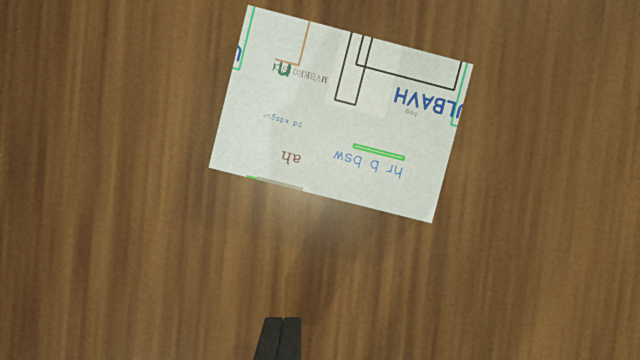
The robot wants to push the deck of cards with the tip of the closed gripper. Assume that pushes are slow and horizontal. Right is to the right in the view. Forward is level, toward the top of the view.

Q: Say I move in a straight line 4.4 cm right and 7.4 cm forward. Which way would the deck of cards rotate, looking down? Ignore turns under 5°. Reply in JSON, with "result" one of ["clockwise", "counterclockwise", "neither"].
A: {"result": "counterclockwise"}

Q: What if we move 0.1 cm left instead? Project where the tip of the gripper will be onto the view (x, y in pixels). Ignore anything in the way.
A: (281, 342)
